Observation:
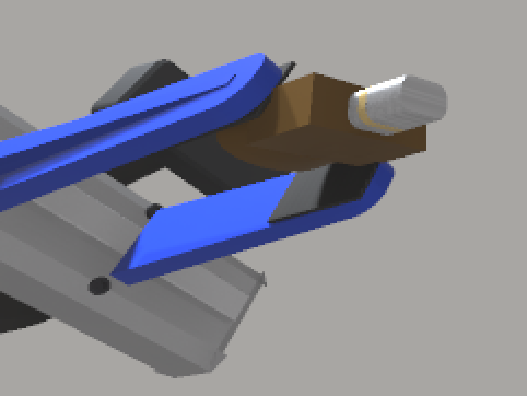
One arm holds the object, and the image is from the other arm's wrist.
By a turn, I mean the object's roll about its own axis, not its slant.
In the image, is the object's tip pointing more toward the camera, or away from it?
Toward

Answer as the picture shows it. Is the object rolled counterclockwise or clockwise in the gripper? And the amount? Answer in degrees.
27° counterclockwise

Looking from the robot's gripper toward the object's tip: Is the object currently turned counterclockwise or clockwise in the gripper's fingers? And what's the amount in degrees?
27° clockwise

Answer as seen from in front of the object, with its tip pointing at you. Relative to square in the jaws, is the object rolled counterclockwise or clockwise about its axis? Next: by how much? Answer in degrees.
27° counterclockwise
